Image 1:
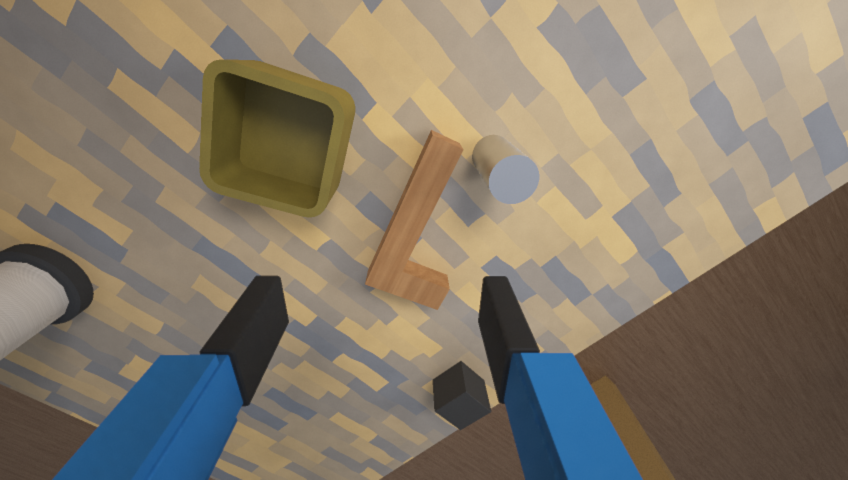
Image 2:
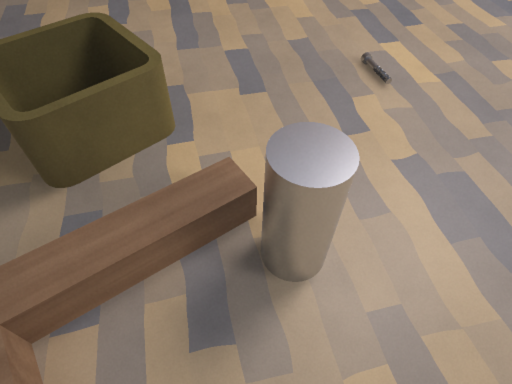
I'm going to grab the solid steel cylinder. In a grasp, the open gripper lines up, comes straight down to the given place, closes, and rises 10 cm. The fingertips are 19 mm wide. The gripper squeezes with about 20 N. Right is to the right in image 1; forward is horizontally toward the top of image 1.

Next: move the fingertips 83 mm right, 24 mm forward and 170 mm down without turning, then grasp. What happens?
It slips out as the fingers close.

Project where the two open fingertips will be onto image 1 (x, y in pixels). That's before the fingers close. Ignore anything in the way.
[460, 139] and [551, 141]

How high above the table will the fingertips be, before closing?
52 mm

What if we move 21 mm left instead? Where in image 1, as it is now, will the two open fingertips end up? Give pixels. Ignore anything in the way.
[227, 300] and [424, 301]

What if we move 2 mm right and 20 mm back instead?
[300, 342] and [481, 342]

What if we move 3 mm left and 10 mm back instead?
[283, 322] and [471, 321]

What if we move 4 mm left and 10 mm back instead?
[279, 322] and [467, 321]

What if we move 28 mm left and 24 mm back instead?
[224, 352] and [405, 351]

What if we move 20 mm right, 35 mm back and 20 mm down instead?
[356, 336] and [509, 335]

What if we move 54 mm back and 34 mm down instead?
[325, 346] and [461, 346]

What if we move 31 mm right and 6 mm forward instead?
[370, 285] and [565, 286]
